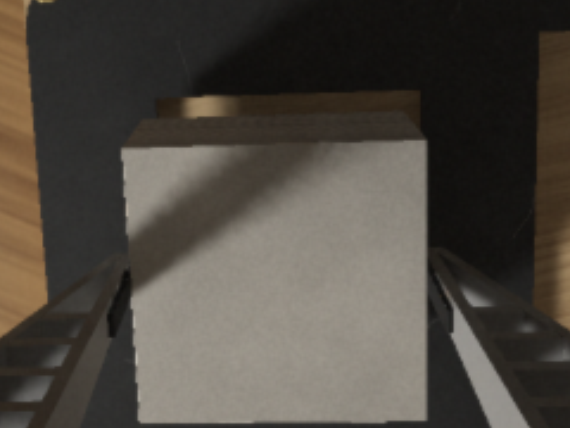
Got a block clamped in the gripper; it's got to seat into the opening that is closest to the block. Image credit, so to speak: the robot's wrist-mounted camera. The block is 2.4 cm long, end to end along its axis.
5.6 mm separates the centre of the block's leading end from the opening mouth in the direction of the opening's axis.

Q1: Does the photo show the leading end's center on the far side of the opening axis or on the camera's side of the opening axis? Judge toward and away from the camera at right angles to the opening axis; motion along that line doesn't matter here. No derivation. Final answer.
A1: far side
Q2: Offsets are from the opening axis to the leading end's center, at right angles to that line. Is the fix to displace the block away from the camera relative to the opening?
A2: No
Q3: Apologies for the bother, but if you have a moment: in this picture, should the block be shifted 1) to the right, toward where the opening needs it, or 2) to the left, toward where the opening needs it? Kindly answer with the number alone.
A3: 1
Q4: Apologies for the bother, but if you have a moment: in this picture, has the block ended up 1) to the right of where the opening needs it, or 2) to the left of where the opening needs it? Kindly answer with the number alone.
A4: 2
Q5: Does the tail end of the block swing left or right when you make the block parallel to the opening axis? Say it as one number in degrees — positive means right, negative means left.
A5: 0
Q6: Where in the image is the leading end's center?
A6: (275, 238)
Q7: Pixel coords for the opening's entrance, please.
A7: (291, 221)
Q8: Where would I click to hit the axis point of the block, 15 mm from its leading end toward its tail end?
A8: (276, 267)
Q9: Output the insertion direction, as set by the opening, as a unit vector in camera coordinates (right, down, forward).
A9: [0.05, -0.16, 0.99]
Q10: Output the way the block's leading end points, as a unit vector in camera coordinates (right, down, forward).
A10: [0.05, -0.16, 0.99]
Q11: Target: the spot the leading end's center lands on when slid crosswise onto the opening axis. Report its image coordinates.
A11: (292, 231)
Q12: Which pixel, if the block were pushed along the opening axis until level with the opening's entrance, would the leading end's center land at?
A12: (275, 228)
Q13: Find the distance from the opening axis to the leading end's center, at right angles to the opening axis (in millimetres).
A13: 4
